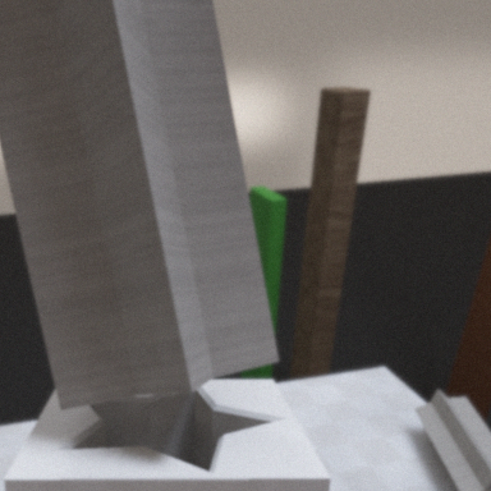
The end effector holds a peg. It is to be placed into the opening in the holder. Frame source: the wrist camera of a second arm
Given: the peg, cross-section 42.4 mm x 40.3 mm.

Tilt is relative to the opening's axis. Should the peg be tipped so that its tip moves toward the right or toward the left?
Its tip should move toward the left.
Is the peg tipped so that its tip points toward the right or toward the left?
Its tip points toward the right.
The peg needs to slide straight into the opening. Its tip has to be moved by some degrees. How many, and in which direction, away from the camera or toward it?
13 degrees, away from the camera.
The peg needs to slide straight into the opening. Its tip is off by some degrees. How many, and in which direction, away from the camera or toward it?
13 degrees, toward the camera.
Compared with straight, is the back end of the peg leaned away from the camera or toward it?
Away from the camera
